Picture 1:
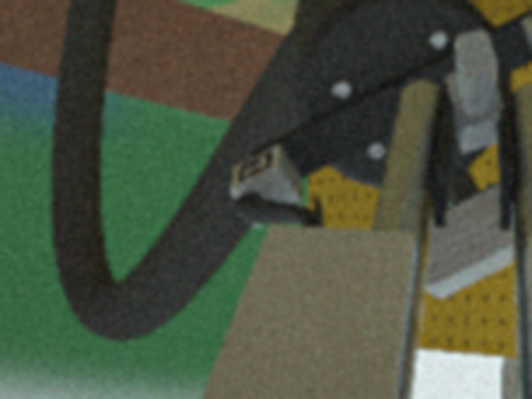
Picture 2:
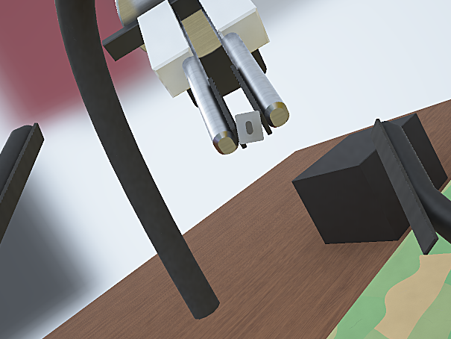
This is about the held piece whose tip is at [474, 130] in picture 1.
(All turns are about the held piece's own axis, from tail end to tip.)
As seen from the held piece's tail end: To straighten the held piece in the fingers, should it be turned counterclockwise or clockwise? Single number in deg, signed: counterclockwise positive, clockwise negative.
-18.4

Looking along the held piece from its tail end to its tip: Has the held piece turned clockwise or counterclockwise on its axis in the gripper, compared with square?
Counterclockwise
